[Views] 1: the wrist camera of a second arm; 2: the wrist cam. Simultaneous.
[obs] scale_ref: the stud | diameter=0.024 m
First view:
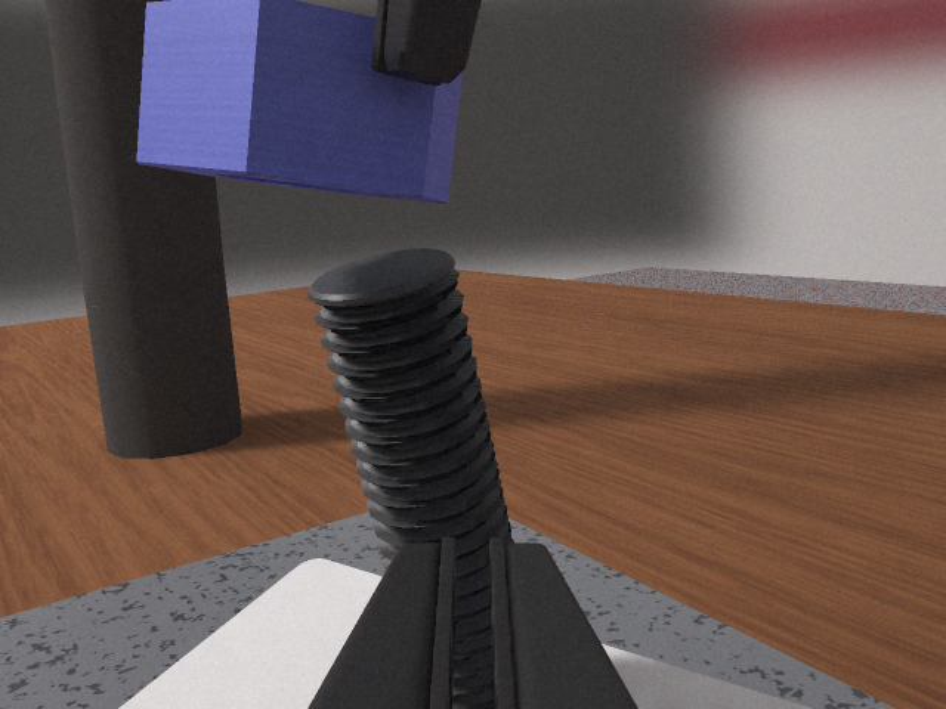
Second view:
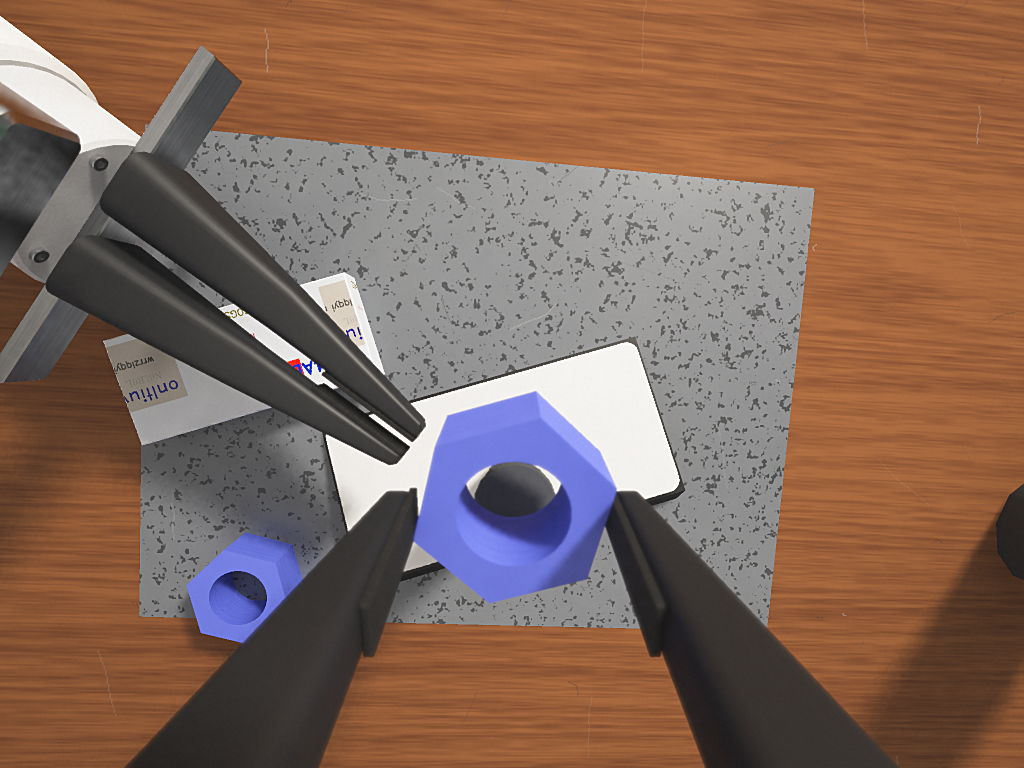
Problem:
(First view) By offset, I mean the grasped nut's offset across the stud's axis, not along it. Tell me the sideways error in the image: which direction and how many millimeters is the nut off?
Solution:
Left, 8 mm
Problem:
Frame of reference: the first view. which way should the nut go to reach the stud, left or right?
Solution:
right
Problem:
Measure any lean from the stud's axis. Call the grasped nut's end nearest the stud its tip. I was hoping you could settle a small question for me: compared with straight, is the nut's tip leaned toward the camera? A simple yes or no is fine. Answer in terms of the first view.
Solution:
Yes
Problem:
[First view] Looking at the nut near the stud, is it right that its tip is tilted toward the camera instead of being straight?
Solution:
Yes
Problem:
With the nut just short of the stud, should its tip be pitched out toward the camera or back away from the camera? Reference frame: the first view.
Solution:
Back away from the camera
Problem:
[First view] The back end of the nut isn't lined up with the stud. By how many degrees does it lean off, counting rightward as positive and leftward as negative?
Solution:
+20°
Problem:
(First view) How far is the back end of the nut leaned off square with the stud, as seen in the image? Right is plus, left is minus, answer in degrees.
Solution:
20°
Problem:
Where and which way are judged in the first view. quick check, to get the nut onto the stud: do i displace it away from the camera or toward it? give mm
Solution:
away from the camera, 5 mm
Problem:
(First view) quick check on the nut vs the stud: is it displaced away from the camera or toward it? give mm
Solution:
toward the camera, 5 mm
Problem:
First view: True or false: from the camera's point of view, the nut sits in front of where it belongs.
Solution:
True
